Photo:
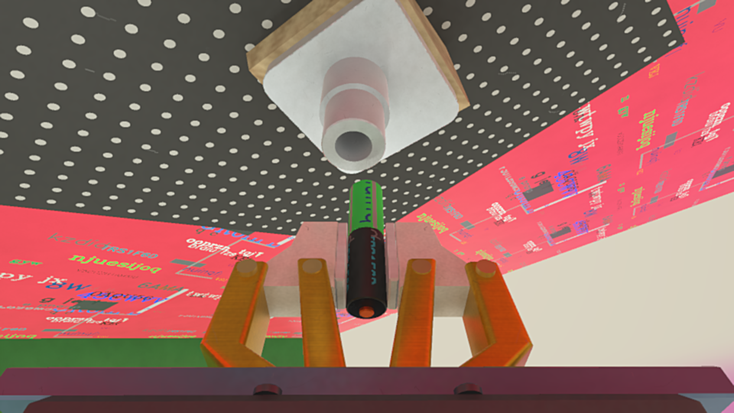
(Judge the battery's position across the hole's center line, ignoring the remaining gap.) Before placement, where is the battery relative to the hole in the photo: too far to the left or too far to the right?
It's too far to the right.
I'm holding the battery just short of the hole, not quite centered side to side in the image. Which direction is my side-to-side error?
Rightward.
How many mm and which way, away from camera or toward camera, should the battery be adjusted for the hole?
9.9 mm toward the camera.
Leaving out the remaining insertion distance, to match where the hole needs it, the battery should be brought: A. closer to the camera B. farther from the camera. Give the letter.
A
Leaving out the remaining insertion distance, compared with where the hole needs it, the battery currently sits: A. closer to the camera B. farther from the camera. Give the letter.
B
